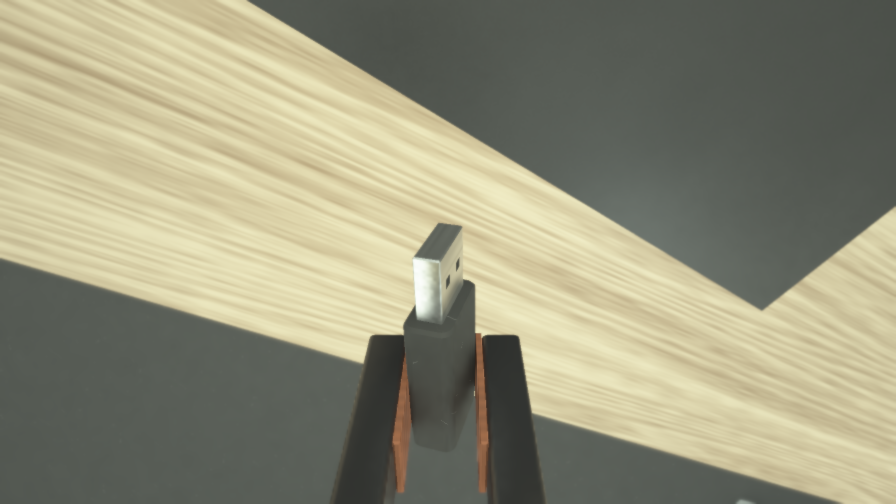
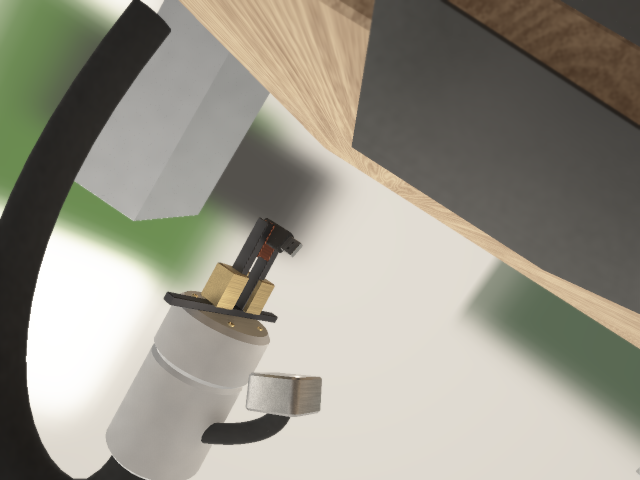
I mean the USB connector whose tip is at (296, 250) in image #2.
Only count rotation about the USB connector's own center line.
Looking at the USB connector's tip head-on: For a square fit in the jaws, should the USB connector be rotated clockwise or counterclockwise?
Counterclockwise
